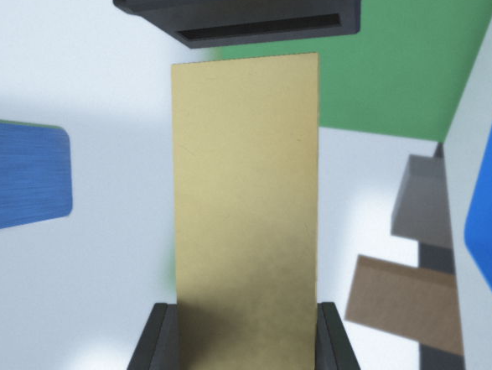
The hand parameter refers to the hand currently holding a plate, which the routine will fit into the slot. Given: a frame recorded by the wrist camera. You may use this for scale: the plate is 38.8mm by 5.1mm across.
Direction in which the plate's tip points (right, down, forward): [-0.01, -1.00, -0.08]
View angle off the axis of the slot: 69°

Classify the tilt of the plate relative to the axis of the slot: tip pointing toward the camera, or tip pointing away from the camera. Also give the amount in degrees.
Toward, 3°
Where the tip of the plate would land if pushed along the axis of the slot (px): [242, 32]
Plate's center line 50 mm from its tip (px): [243, 250]
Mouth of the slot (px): [254, 29]

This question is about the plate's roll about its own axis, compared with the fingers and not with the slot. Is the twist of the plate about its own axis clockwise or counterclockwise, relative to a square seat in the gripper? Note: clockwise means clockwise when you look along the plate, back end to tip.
Counterclockwise
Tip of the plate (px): [242, 60]

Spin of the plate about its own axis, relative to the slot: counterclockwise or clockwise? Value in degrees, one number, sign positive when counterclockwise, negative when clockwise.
-1

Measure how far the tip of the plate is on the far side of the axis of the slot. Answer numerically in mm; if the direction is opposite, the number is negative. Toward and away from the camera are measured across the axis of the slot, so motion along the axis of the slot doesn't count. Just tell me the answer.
2.8

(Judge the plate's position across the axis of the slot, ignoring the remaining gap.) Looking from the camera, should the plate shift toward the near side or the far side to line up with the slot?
Near side
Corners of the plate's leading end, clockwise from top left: [170, 64], [317, 51], [319, 56], [179, 67]
